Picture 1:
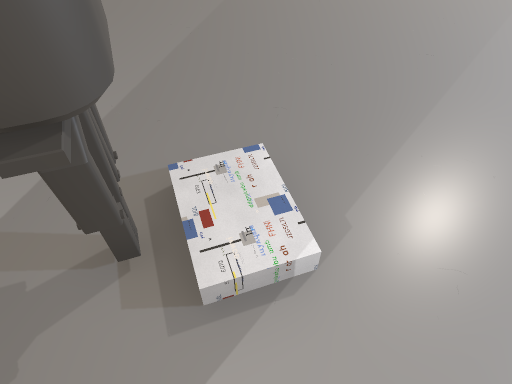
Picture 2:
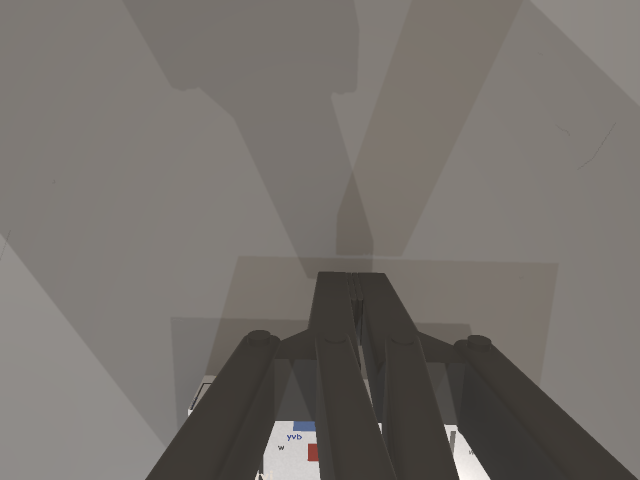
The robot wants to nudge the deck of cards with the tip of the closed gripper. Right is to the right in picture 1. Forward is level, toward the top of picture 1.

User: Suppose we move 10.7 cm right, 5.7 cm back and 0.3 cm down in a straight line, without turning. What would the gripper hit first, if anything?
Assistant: The deck of cards
